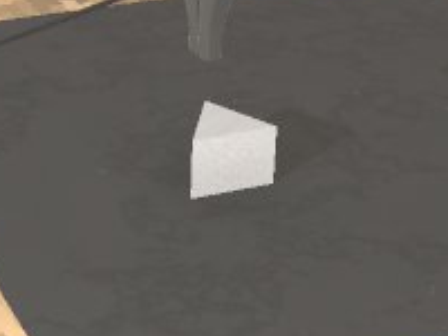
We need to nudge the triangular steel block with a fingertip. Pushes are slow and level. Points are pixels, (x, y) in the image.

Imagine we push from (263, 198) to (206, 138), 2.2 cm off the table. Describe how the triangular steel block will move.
It slides, and turns clockwise by about 50° (seen from above).
